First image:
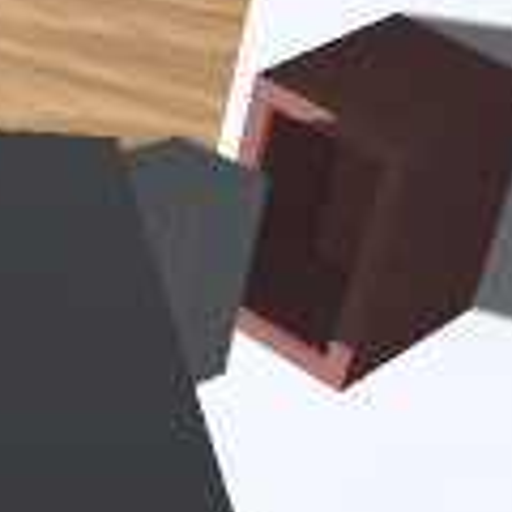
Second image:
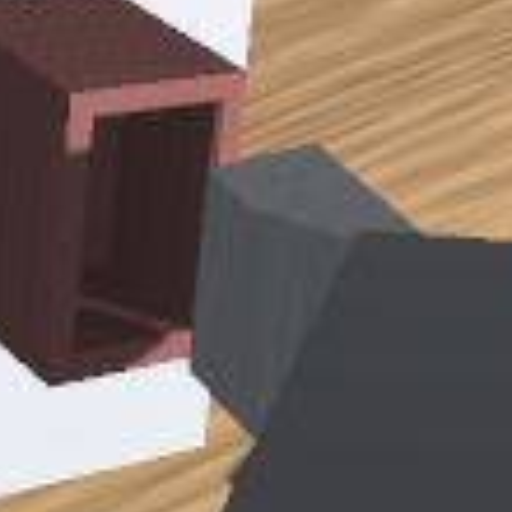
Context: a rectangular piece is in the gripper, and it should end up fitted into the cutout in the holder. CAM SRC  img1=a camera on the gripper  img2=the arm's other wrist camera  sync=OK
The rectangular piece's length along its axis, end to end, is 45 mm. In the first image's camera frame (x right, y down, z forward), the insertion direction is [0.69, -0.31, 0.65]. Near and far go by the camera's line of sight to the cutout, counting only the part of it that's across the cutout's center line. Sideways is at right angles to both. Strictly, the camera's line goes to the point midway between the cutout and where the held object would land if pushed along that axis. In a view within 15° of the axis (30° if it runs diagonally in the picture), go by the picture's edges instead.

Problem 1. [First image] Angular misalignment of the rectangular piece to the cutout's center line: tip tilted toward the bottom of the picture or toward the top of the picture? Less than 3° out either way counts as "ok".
Down
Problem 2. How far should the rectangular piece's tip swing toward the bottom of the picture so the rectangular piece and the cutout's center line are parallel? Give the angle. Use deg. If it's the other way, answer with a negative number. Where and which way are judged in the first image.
-5
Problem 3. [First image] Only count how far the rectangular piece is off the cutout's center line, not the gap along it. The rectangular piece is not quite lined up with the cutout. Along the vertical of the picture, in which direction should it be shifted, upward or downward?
Downward
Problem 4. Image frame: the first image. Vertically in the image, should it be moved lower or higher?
Lower
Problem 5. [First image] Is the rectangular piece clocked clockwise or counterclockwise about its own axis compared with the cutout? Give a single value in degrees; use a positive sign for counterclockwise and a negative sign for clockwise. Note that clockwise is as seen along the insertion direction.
5
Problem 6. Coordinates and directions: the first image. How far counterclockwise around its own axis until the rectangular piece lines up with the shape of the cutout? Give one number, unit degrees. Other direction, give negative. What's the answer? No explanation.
-5
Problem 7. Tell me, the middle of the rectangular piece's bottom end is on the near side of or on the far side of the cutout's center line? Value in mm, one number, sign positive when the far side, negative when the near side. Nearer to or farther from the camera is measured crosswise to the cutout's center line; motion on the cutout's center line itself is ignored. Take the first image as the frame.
3.4
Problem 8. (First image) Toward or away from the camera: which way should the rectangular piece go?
Toward the camera
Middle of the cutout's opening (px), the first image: [298, 235]
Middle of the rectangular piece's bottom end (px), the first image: [201, 255]
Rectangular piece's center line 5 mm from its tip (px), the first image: [170, 266]
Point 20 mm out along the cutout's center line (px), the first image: [170, 304]
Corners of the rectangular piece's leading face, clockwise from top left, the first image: [177, 135], [269, 175], [225, 373], [138, 328]
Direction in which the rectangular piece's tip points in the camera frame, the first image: [0.67, -0.20, 0.72]
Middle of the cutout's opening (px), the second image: [148, 230]
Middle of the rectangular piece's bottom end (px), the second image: [250, 258]
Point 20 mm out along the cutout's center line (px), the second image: [276, 324]
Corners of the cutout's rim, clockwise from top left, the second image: [95, 119], [219, 102], [195, 331], [77, 356]
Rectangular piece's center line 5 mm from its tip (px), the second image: [282, 288]
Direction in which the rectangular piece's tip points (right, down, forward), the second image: [-0.59, -0.53, 0.60]
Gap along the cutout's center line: 9.8 mm
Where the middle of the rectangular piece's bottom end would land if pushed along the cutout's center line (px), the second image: [189, 214]
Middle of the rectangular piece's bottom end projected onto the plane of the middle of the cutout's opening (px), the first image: [262, 223]
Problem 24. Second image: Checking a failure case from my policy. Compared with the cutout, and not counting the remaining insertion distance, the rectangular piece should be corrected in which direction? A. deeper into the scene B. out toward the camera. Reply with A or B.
B
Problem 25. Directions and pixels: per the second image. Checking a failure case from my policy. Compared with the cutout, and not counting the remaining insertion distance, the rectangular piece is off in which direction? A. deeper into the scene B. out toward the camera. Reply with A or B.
A
